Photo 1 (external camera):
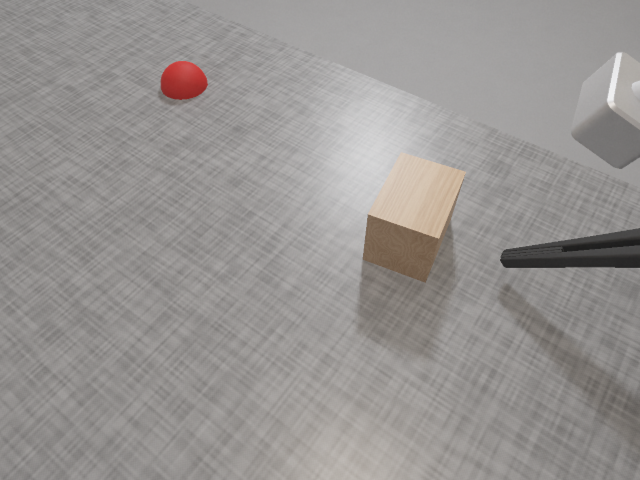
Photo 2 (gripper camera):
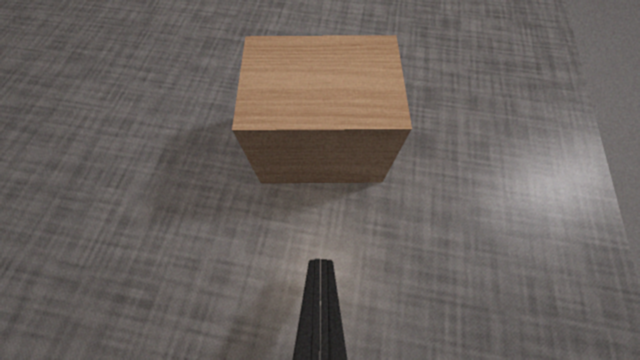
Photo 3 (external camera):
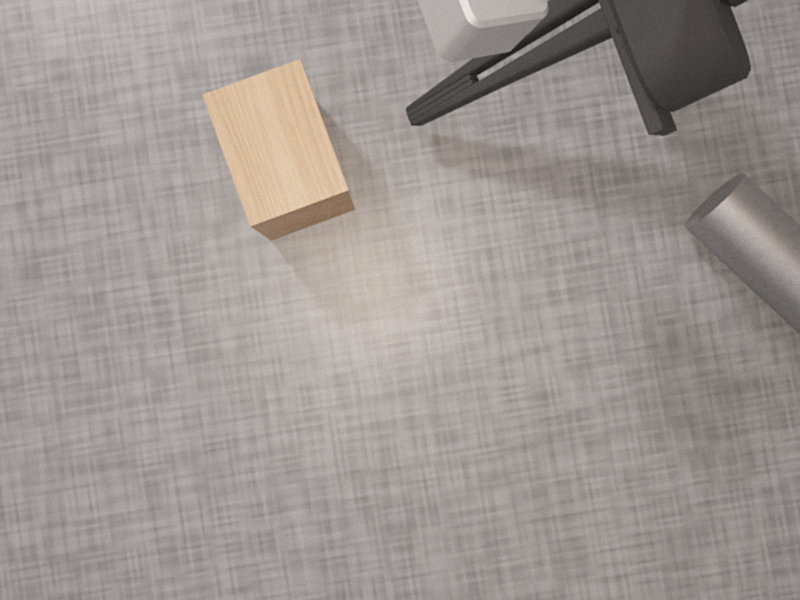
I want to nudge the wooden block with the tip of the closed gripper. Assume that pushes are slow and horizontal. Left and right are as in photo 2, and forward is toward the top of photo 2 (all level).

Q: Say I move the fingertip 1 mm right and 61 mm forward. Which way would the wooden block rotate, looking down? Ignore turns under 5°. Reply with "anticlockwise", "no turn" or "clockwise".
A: no turn

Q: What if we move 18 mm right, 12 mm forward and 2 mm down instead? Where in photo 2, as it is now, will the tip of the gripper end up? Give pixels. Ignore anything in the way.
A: (361, 237)

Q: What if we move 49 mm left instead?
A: (200, 265)
